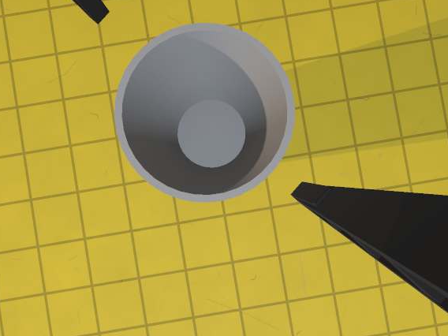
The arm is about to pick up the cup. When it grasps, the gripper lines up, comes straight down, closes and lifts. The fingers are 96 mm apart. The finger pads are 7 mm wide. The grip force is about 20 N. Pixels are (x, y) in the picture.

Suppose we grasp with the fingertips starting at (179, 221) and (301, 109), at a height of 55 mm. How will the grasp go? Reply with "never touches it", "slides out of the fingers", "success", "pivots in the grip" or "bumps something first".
slides out of the fingers
